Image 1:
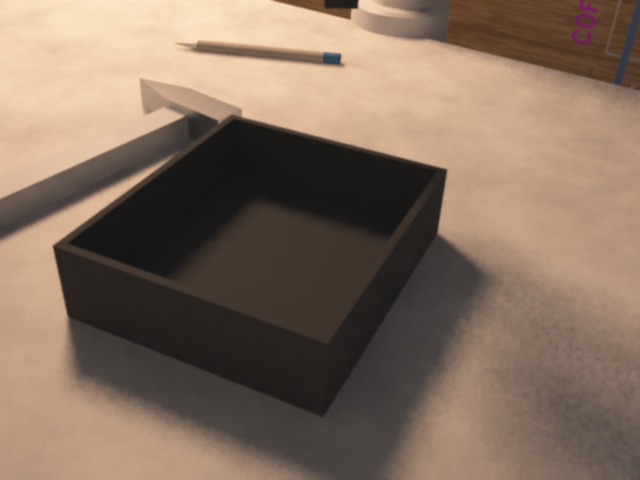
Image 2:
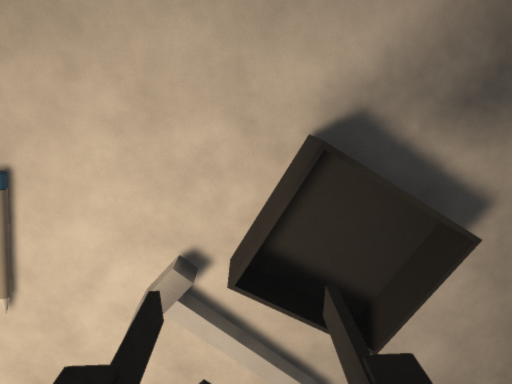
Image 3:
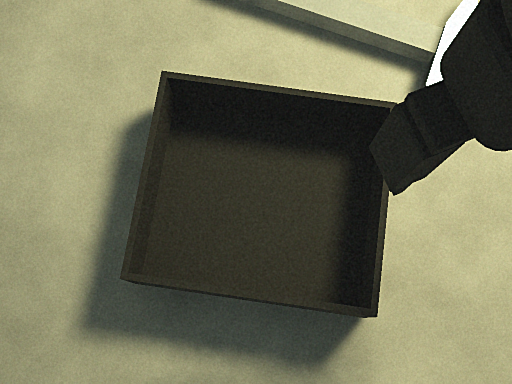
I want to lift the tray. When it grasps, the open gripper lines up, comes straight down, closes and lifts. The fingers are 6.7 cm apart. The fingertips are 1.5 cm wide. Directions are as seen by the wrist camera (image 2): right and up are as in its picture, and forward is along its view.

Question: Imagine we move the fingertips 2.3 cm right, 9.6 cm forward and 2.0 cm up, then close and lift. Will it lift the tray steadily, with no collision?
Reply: Yes
